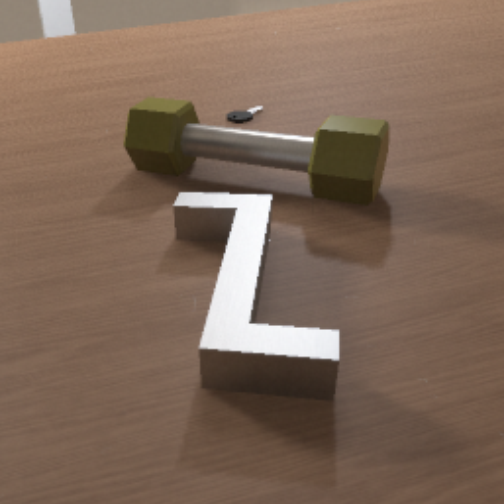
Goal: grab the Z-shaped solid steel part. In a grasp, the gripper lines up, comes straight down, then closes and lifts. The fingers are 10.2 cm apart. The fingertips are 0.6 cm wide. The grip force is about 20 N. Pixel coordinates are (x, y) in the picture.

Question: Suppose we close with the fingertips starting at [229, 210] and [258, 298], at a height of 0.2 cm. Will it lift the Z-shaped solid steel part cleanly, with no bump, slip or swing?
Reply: No
